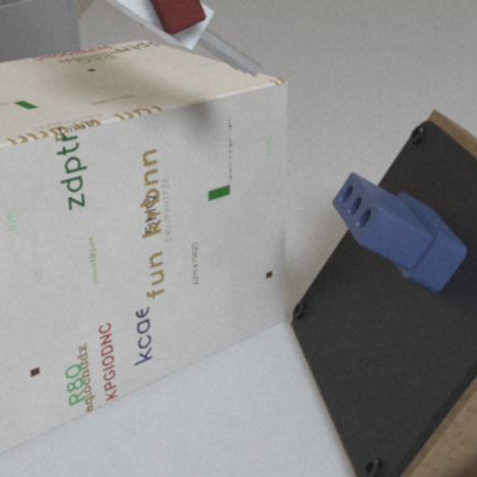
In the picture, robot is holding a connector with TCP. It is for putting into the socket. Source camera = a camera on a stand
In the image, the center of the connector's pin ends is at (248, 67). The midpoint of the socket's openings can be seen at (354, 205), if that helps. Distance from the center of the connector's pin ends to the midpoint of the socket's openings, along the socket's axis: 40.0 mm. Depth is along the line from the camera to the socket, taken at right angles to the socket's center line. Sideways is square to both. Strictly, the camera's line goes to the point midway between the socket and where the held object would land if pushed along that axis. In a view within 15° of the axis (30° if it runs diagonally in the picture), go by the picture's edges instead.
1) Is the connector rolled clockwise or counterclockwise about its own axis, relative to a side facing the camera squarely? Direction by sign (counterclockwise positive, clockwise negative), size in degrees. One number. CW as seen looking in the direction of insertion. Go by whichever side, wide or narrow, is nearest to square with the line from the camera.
4
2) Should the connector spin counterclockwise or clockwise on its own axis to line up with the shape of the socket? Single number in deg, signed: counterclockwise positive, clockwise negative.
-10
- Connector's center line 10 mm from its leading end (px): (211, 41)
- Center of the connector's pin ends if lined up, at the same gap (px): (215, 127)
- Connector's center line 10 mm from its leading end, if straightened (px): (210, 44)
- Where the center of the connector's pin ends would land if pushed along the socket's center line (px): (387, 150)
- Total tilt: 3°
